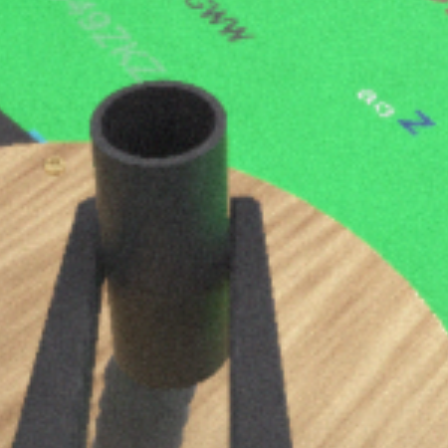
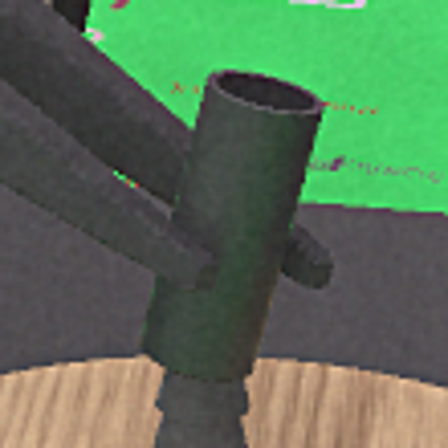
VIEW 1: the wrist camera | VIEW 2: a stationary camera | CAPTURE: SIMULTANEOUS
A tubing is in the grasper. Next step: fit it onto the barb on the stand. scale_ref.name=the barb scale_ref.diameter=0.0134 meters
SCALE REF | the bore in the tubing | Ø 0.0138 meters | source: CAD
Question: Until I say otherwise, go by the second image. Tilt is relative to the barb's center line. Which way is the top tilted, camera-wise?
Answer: Away from the camera.
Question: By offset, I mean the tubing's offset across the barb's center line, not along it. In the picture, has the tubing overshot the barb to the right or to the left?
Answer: It has overshot to the left.
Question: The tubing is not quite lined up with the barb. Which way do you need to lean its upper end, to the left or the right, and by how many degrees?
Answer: To the left, 11°
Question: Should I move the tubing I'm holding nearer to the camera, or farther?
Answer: I should move it farther.
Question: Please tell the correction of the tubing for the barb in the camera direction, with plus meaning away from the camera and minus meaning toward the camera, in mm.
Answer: +1.8 mm
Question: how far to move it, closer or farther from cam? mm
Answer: farther, 1.8 mm
